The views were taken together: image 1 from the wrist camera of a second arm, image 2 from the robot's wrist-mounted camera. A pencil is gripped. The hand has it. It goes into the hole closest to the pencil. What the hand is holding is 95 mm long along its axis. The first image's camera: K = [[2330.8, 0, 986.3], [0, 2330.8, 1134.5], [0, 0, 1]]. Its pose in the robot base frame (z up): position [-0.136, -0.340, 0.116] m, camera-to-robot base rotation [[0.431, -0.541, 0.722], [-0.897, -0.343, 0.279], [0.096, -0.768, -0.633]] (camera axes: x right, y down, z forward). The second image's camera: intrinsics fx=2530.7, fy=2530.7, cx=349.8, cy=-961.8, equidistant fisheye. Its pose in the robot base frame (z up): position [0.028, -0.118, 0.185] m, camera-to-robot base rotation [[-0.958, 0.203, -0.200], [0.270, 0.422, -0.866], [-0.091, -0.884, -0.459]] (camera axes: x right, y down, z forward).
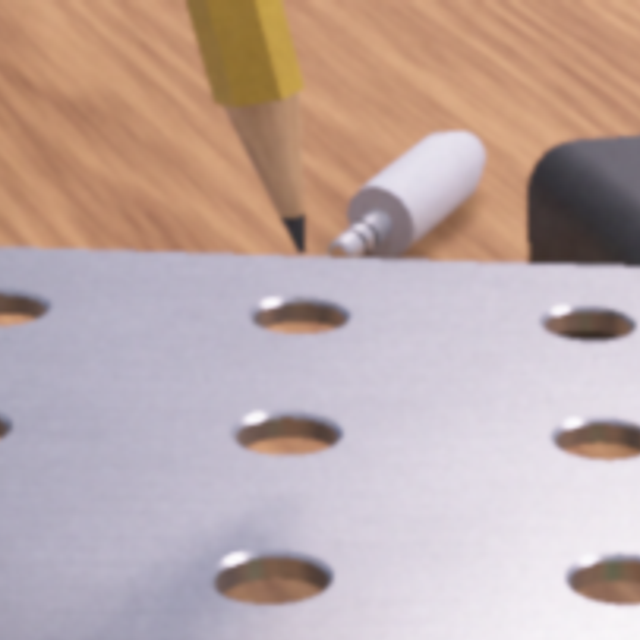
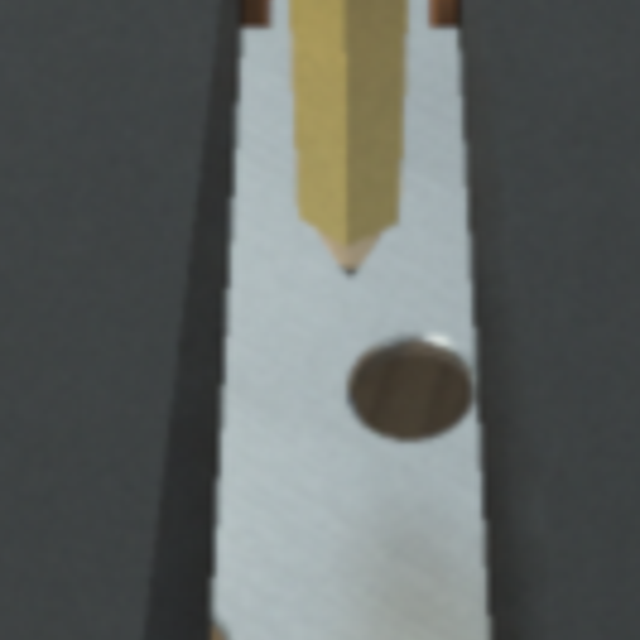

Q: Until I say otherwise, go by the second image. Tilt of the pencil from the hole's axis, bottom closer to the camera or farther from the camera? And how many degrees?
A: Farther, 12°
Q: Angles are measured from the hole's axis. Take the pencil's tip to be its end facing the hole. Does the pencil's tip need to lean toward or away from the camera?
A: It needs to lean toward the camera.
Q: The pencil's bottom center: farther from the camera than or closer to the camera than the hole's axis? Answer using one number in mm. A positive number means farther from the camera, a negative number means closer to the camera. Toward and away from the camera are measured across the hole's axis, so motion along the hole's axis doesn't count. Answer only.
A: 0.5
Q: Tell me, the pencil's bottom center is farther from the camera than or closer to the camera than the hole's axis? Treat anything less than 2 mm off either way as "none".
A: none
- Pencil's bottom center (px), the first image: (302, 252)
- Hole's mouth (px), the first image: (287, 433)
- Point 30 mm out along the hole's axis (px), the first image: (250, 53)
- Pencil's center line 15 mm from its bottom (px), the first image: (247, 52)
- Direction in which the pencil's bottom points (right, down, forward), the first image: [0.11, 0.80, 0.58]
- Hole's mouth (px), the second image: (412, 387)
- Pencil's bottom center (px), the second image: (350, 271)
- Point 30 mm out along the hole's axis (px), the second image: (375, 129)
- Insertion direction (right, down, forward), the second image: [0.09, 0.88, 0.46]
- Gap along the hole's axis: 14.5 mm
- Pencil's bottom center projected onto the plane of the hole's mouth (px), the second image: (369, 387)
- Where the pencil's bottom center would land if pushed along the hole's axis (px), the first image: (317, 425)
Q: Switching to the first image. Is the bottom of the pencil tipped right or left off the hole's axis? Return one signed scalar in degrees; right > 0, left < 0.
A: 10
